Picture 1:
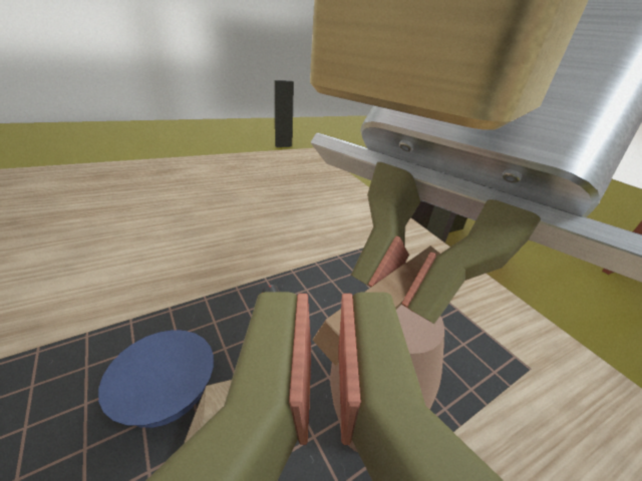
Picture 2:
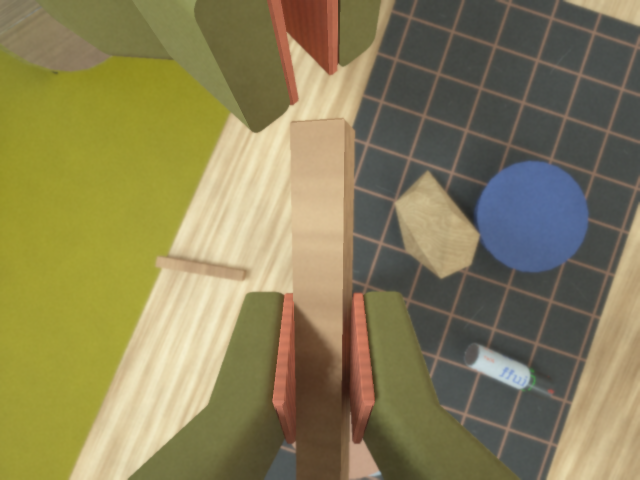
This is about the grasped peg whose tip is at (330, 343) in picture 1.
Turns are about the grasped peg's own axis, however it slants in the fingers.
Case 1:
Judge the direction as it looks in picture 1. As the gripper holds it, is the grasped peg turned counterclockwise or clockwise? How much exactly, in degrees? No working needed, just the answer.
Clockwise, 16 deg
